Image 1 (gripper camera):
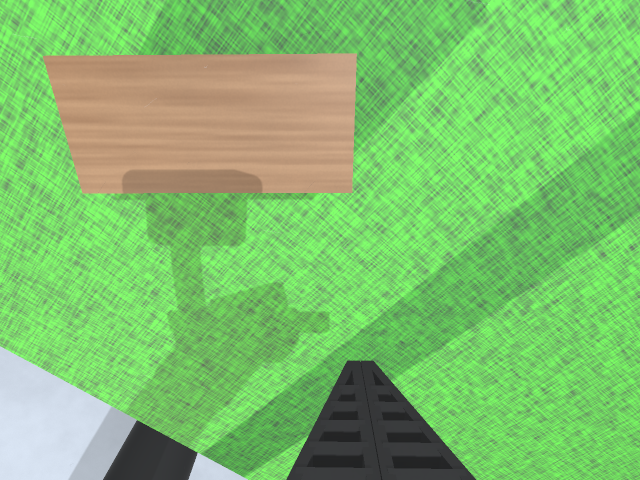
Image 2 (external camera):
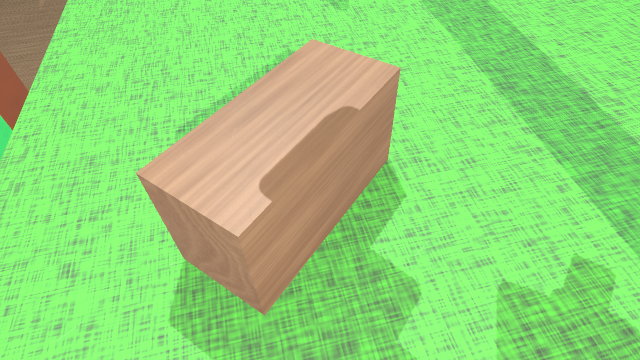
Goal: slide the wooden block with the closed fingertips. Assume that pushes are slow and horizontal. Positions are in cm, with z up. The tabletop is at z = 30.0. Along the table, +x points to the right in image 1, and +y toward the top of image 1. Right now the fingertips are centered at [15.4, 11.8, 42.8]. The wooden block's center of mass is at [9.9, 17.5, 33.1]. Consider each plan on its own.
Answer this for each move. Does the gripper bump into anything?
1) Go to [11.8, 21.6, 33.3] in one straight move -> Yes
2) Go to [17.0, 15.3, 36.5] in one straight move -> No
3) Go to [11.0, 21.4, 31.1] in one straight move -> Yes
